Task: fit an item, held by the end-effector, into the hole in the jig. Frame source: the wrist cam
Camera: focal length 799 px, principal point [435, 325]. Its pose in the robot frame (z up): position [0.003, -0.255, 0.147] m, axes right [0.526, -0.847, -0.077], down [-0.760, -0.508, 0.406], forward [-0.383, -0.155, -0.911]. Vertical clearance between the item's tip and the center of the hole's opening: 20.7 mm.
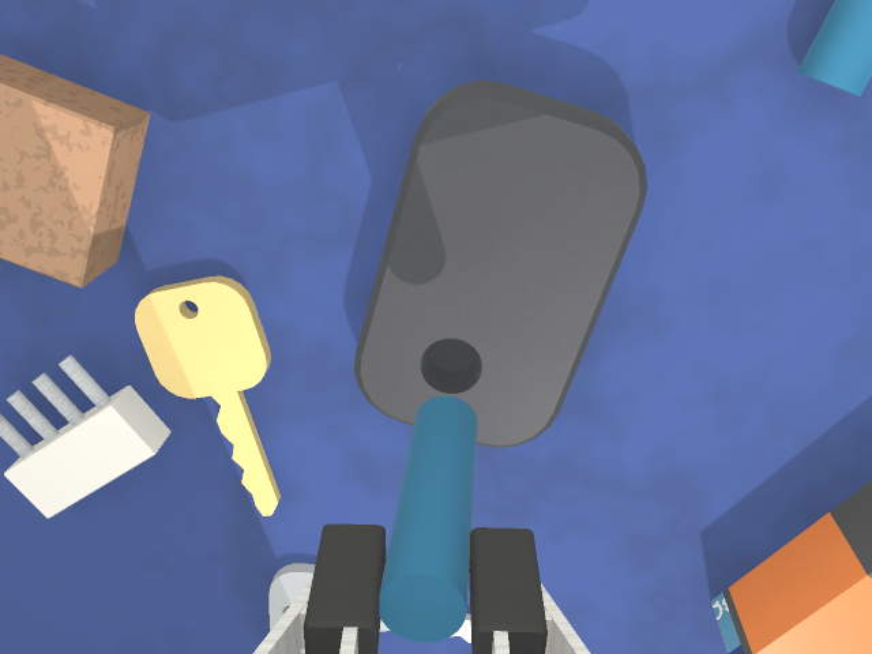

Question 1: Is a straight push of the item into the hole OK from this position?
Yes. It's lined up and straight, so slide it straight in.
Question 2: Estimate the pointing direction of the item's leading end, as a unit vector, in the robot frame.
[0.00, 0.00, -1.00]
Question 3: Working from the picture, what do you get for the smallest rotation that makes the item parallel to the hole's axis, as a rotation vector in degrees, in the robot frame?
[0, 0, 0]
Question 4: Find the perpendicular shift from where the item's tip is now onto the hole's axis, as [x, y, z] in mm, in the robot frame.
[0.0, 0.5, 0.0]
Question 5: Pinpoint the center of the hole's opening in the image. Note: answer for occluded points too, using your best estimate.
[451, 366]
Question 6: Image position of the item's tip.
[446, 423]
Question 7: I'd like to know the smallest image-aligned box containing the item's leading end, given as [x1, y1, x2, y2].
[415, 395, 477, 450]
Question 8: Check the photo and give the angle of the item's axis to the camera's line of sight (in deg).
31°
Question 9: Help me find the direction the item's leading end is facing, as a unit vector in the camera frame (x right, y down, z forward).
[0.08, -0.41, 0.91]
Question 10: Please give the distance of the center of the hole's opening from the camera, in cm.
15.3 cm
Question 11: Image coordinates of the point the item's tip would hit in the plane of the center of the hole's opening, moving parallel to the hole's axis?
[453, 367]
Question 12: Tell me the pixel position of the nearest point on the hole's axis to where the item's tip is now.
[443, 422]
